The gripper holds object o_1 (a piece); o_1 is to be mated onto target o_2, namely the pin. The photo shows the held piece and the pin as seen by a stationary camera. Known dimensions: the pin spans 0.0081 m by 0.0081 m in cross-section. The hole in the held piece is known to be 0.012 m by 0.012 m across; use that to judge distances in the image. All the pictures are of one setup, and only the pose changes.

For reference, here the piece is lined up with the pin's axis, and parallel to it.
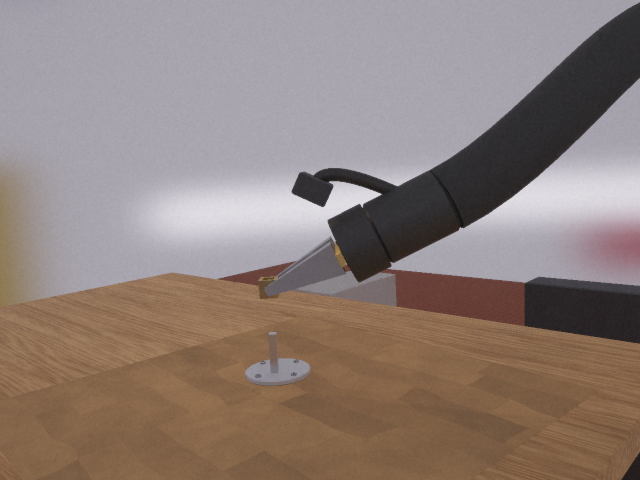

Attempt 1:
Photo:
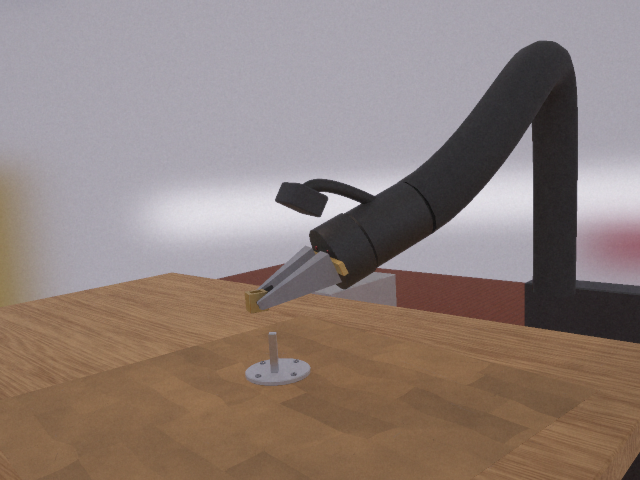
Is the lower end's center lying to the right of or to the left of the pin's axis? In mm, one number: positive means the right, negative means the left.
-13.5
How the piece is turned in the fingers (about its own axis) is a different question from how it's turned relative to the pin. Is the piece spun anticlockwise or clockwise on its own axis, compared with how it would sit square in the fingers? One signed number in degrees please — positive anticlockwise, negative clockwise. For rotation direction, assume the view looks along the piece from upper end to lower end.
0
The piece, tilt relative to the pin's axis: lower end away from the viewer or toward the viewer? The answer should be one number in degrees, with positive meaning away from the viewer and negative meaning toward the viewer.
-1
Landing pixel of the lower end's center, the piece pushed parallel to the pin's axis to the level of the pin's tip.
[259, 338]
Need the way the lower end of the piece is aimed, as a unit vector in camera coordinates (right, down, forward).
[0.09, 0.99, 0.11]

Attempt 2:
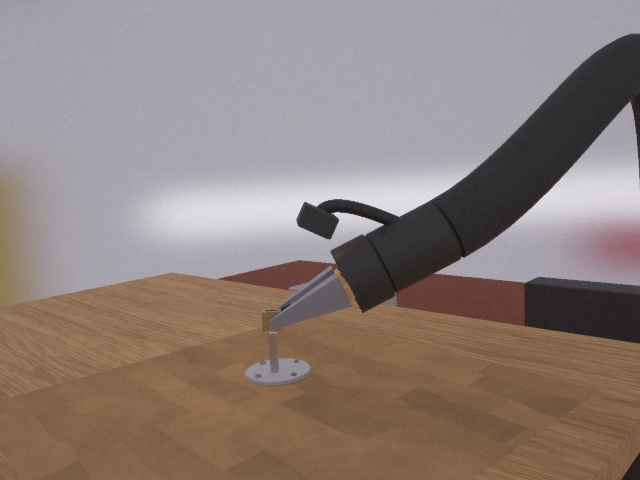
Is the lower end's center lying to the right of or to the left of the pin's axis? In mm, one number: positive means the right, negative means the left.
0.4
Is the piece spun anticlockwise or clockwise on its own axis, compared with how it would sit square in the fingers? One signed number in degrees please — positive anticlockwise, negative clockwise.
0
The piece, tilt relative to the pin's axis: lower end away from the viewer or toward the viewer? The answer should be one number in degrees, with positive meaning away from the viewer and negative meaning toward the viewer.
-6
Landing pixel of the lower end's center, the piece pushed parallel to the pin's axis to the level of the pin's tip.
[272, 336]
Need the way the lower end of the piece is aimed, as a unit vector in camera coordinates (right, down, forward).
[0.05, 1.00, 0.03]

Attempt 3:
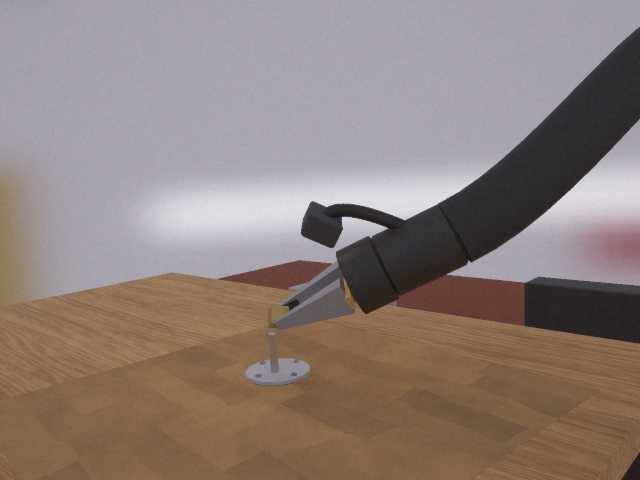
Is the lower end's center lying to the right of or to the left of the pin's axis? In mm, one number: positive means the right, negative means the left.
7.3
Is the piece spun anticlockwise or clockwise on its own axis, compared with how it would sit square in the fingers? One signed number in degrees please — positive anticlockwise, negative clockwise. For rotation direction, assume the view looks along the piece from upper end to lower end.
18
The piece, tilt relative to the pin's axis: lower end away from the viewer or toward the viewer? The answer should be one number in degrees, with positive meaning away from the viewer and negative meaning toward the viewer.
-31
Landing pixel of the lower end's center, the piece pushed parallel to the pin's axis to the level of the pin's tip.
[279, 331]
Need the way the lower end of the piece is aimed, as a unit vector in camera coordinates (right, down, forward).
[0.04, 0.92, -0.40]

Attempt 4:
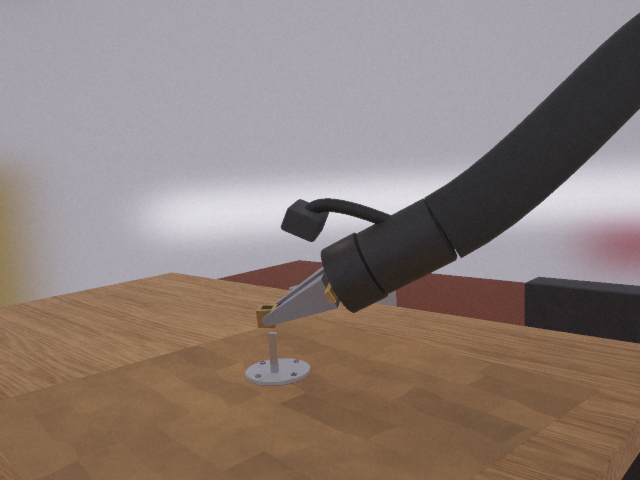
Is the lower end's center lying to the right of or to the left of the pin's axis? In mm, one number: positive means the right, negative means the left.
-3.0
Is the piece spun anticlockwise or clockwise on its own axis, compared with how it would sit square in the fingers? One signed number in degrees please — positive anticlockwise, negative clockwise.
0
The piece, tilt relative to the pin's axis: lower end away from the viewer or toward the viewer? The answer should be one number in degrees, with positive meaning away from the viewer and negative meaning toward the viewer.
6
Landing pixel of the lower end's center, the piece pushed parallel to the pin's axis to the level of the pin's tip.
[269, 331]
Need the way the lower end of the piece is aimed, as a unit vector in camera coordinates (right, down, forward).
[0.08, 0.97, 0.23]

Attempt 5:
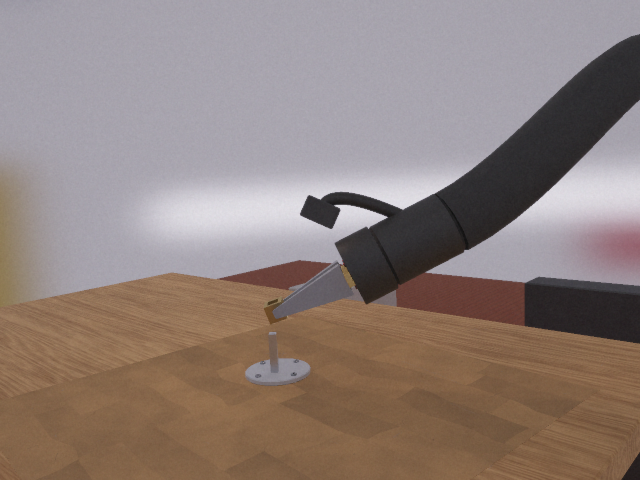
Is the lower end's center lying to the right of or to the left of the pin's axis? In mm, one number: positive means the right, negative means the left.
8.6
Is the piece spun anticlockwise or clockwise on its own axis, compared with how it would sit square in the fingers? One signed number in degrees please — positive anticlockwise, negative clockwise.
-2
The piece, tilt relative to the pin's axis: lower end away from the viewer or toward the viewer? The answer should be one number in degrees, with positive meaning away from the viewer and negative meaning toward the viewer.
3
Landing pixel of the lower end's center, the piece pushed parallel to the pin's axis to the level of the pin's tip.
[280, 332]
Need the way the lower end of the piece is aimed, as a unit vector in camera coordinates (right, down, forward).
[0.35, 0.92, 0.20]

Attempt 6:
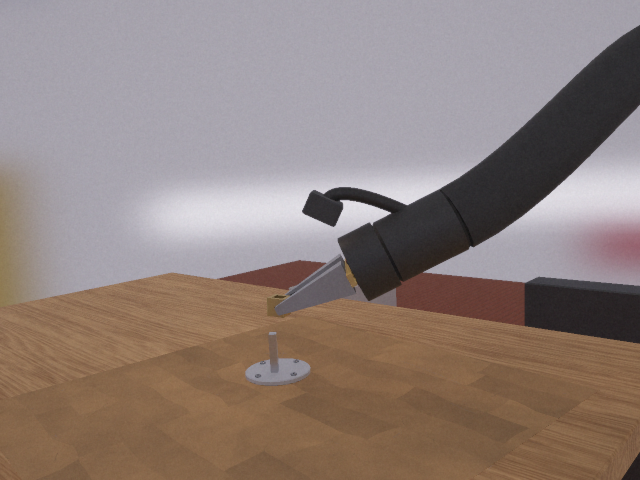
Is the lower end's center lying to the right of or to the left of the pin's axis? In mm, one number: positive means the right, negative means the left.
8.6
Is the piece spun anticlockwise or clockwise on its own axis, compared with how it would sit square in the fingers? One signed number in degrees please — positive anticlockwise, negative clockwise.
-21
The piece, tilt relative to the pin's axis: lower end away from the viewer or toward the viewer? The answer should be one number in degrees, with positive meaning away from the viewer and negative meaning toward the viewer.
1
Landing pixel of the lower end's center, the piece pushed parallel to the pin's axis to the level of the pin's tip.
[280, 332]
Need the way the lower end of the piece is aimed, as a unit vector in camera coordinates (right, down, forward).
[-0.02, 0.99, 0.13]
